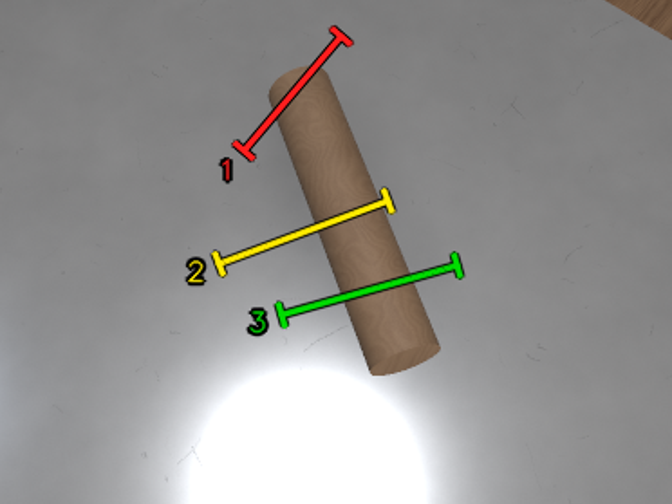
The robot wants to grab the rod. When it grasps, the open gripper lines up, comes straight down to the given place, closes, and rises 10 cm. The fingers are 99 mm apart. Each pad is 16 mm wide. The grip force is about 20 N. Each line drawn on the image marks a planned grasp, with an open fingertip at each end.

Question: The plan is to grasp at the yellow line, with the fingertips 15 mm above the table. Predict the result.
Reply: It's held firmly, and lifts cleanly.
